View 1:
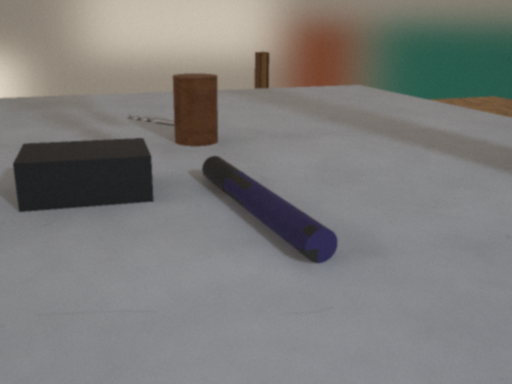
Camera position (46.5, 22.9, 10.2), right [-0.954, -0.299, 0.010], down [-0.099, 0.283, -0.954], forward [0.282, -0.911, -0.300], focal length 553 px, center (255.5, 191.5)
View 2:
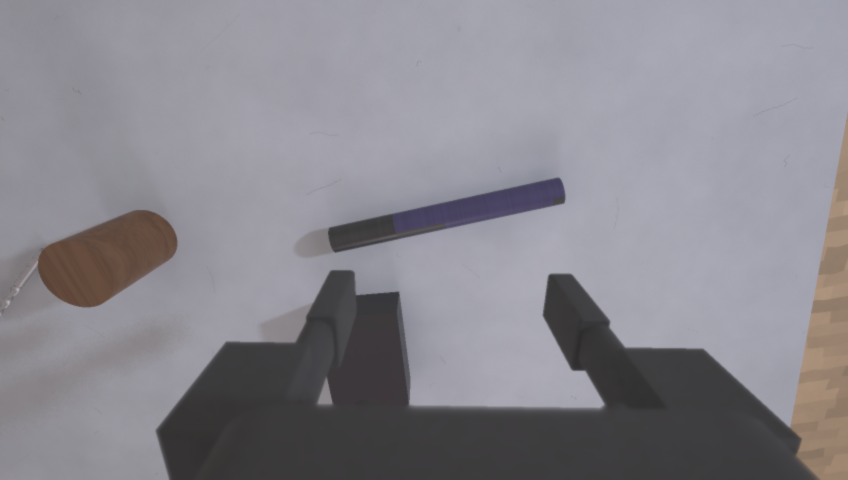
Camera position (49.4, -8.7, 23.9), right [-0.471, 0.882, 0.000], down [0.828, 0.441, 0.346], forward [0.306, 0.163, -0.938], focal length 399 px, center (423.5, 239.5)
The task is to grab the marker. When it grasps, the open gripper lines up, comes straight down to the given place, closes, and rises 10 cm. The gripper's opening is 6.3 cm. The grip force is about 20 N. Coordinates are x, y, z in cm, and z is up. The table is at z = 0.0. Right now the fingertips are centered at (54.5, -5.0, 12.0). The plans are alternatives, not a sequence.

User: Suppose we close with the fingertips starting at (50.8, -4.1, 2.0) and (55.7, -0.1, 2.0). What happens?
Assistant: The fingers miss it, and close on air.

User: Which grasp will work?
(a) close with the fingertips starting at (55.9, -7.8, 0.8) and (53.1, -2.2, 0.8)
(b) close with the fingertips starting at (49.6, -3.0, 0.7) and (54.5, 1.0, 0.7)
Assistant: (b)

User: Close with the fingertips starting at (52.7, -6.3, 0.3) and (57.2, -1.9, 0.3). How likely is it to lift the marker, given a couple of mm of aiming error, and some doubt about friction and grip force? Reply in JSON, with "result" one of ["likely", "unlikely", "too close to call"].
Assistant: {"result": "likely"}
